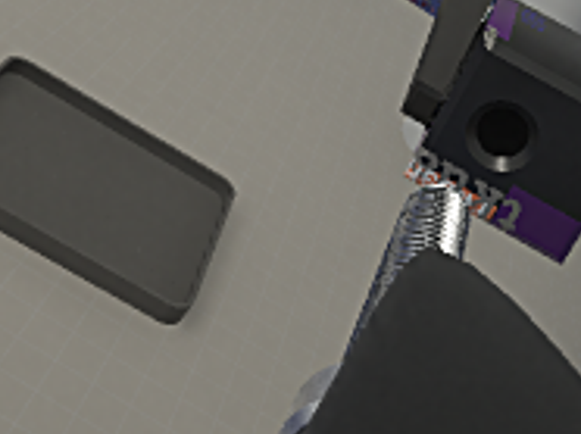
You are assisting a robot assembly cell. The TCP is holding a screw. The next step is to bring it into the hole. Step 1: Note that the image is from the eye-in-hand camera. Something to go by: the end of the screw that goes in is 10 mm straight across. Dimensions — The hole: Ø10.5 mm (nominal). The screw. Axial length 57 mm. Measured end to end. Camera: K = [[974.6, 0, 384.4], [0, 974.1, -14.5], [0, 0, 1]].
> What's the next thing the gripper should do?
Shift the screw 7 mm right and 4 mm to the far side. Then guide it straight in.

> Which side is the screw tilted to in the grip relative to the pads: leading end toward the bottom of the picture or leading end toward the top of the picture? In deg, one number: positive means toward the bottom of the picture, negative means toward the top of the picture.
0
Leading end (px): (436, 214)
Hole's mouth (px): (501, 136)
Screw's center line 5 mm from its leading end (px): (432, 229)
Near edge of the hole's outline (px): (508, 111)
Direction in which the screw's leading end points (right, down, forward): [0.18, -0.18, 0.97]
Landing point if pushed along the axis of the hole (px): (472, 106)
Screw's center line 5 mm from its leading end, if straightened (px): (432, 228)
